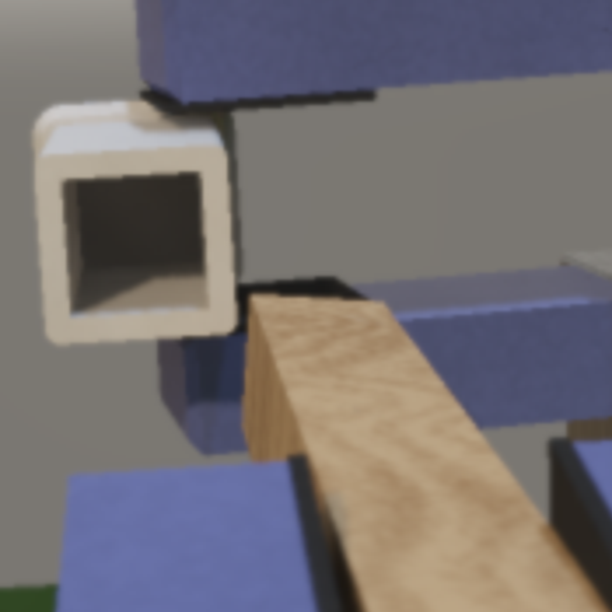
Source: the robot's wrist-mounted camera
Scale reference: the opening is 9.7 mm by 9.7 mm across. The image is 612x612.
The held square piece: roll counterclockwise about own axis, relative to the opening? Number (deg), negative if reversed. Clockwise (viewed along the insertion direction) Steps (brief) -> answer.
Across its leading end, its midline runs from (246, 360) to (378, 367)
Matched to the opening, that would run from (246, 368) to (378, 359)
So it's rolled about 7° clockwise
=> -7

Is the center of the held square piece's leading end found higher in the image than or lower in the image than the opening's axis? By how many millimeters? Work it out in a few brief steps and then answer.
Leading end at (312, 363), opening at (135, 244)
Gap along the axis ≈ 0.8 mm
Pushed straight in, it lands at (311, 361)
Its miss has a component of 117.1 px down in the image
Scale that way ≈ 14.28 px/mm
Offset = 117.1 / 14.28 = 8.2 mm
=> lower, 8.2 mm
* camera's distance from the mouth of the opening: 14.1 cm
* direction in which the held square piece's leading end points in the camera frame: [-0.03, -0.12, 0.99]
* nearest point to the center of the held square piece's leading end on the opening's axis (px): (135, 246)
